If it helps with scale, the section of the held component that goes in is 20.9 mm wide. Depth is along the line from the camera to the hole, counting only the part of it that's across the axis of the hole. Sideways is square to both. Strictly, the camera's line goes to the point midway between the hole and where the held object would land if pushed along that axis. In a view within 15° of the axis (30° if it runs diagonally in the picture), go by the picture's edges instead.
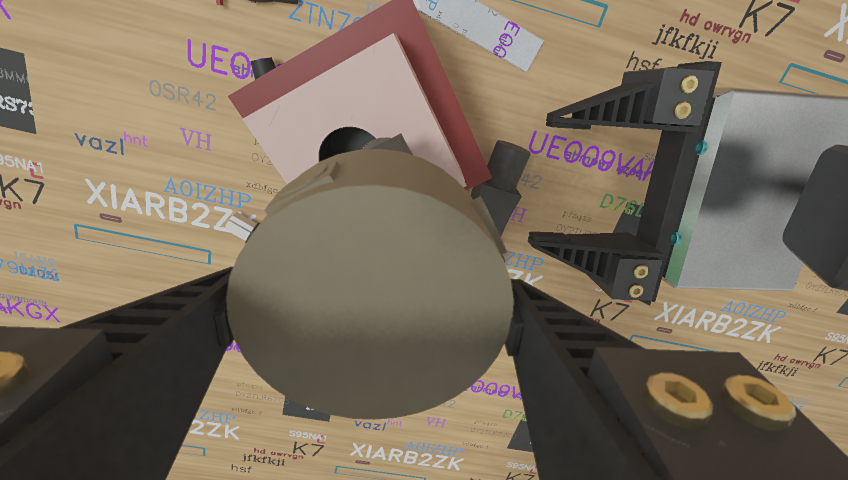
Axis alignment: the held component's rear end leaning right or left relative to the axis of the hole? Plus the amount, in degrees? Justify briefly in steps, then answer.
Leading end at (386, 166)
50 mm back along its center line: (382, 222)
If it were straight, that would be at (373, 221)
The difference has a component of 8.4 px right
At about 4.1 px/mm, that's 8.4 / 4.1 = 2.0 mm
Its rear end leans asin(2.0 / 50) = 2° that way, so its leading end points left
=> 2° right
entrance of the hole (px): (352, 160)
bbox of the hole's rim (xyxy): [318, 126, 385, 192]
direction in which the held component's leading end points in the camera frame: [-0.07, -0.44, 0.90]
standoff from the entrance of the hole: 2.1 mm
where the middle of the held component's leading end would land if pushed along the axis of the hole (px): (386, 164)
